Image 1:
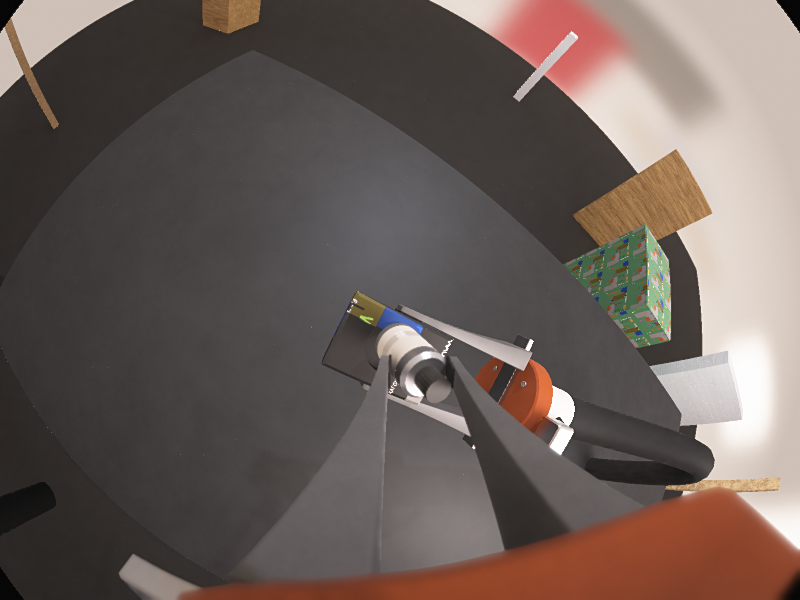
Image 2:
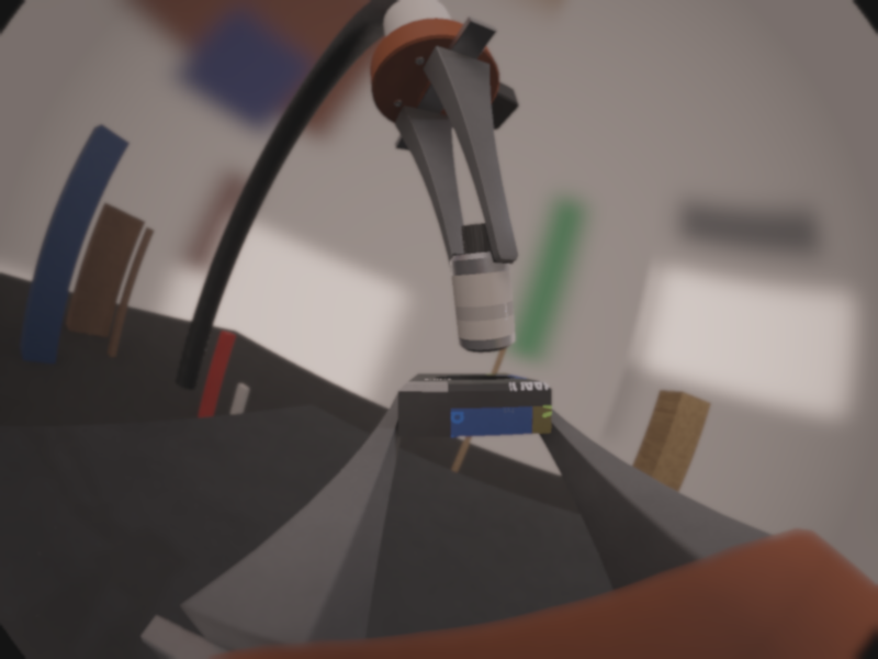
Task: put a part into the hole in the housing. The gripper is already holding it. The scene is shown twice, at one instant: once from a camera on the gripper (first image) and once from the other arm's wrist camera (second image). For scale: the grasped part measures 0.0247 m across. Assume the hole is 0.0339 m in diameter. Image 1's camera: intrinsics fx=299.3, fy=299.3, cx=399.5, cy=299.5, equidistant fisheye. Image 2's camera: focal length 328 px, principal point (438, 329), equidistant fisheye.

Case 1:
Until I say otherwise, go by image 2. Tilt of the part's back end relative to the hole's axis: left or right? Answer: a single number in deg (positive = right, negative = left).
-5
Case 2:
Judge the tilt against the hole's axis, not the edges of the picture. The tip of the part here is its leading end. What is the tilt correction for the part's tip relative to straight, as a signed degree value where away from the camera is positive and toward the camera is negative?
-17°
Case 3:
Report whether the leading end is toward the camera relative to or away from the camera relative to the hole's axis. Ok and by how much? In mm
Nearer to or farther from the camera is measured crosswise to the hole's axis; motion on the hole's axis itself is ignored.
away, 4.8 mm
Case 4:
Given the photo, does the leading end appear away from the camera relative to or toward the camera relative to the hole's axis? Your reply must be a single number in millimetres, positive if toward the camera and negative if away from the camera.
-4.8
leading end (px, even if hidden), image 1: (394, 341)
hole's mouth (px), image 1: (392, 348)
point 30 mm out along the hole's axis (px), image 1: (402, 361)
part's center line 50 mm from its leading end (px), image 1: (436, 389)
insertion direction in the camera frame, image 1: [-0.19, -0.07, 0.98]
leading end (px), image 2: (487, 345)
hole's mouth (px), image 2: (475, 377)
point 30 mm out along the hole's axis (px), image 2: (474, 306)
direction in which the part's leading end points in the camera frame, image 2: [0.12, 0.97, 0.20]
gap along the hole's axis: 13.4 mm
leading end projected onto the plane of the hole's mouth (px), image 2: (487, 376)
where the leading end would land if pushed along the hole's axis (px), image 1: (390, 337)
